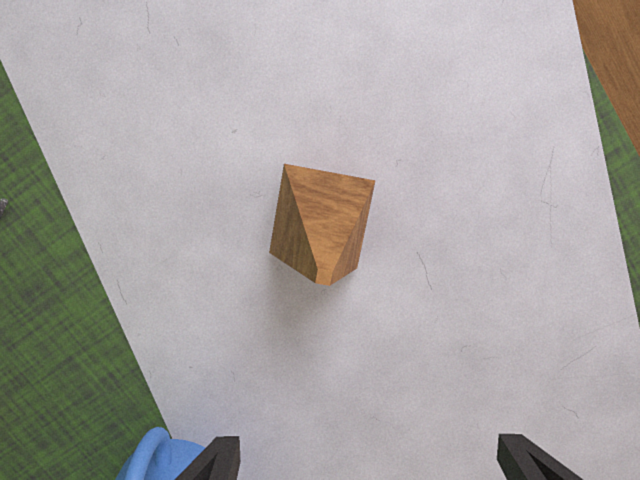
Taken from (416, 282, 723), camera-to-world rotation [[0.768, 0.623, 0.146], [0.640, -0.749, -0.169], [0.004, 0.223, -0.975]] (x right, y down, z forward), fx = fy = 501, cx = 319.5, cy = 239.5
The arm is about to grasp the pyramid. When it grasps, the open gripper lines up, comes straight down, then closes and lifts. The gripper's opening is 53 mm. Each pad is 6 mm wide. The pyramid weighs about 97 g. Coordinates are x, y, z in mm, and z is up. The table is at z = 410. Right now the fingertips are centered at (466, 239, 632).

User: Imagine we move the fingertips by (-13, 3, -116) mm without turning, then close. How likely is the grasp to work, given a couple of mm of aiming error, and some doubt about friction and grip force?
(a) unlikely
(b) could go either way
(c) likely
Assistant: c

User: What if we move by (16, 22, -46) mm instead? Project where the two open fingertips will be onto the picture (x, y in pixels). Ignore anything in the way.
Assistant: (354, 328) and (535, 326)

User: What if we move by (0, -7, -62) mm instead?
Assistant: (255, 344) and (417, 343)

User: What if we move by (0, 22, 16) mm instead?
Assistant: (304, 421) and (621, 418)

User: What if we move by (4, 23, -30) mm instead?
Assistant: (324, 323) and (529, 321)

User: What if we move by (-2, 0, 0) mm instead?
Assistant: (233, 443) and (491, 441)

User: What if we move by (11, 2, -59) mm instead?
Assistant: (299, 348) and (462, 347)

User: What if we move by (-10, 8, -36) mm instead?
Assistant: (249, 324) and (444, 322)
